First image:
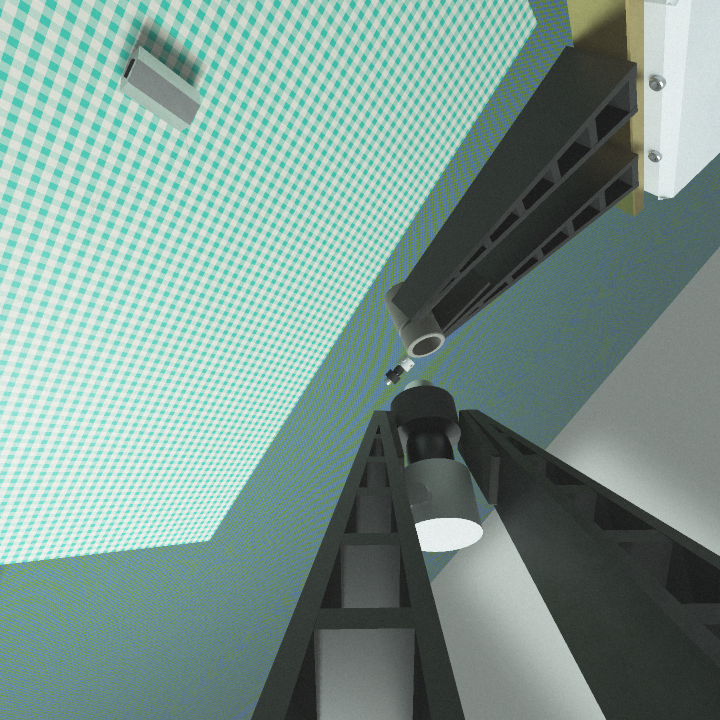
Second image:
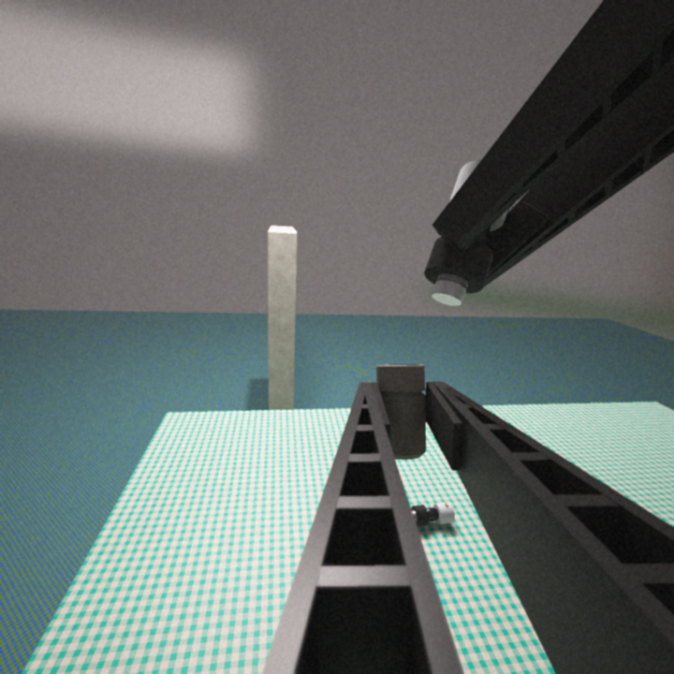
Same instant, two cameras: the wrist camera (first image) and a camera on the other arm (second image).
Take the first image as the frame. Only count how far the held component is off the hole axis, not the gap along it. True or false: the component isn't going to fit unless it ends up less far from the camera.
False
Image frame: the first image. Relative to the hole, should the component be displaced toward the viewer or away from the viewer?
Away from the viewer
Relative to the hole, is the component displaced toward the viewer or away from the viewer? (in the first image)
Toward the viewer
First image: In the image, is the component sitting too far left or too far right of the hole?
Left
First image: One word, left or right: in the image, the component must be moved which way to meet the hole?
right
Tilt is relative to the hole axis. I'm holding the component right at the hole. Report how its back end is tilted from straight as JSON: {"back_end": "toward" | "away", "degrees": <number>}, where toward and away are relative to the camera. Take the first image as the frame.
{"back_end": "toward", "degrees": 19.0}
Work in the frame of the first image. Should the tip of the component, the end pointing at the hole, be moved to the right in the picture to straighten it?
No
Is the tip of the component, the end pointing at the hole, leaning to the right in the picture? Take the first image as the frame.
Yes
